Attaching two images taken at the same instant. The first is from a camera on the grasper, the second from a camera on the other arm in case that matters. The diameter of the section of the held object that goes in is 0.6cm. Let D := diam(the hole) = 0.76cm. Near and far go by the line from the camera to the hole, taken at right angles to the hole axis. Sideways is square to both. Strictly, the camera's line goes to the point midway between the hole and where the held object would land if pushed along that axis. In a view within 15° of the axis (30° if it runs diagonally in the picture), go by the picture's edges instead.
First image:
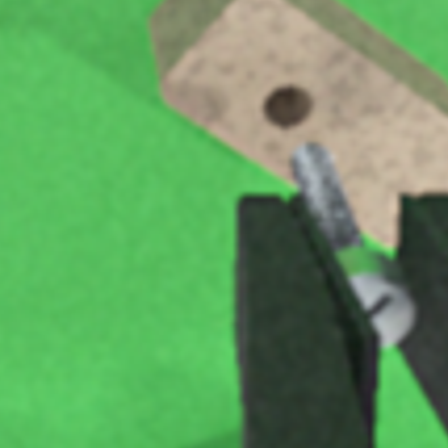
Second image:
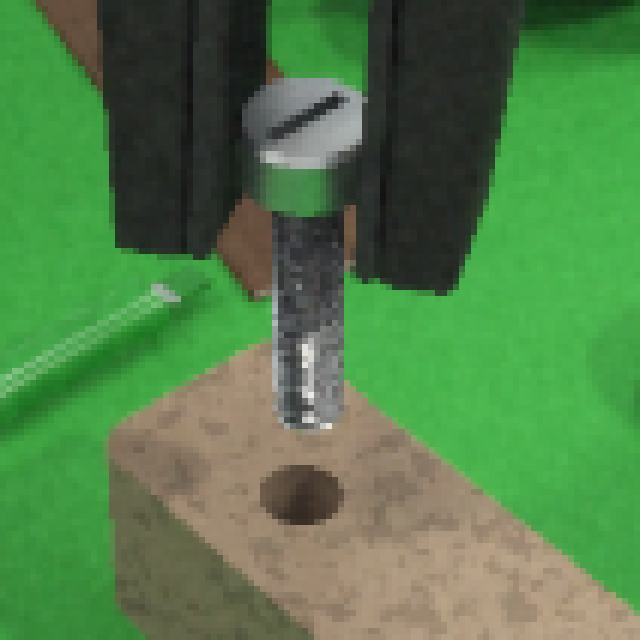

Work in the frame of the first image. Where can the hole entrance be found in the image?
[287, 107]
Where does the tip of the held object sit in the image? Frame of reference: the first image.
[310, 159]
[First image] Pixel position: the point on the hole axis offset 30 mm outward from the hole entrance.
[336, 235]
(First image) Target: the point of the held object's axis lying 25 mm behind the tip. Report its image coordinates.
[352, 280]
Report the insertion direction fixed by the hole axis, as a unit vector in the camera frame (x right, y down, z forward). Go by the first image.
[-0.03, -0.44, 0.90]
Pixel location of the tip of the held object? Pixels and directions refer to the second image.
[308, 409]
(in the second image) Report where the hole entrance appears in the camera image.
[301, 494]
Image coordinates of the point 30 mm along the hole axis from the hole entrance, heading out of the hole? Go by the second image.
[304, 236]
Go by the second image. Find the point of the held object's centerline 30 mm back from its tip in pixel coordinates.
[306, 131]
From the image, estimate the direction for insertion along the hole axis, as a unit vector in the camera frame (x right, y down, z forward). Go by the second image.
[-0.05, 0.75, 0.66]
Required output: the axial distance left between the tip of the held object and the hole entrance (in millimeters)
11.8 mm
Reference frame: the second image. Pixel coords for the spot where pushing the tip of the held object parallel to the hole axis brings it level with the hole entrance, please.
[306, 505]
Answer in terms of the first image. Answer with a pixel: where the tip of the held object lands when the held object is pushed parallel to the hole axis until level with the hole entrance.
[292, 113]
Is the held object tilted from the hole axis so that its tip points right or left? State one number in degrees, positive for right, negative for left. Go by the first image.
0.9
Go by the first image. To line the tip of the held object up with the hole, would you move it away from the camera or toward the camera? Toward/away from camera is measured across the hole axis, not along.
toward
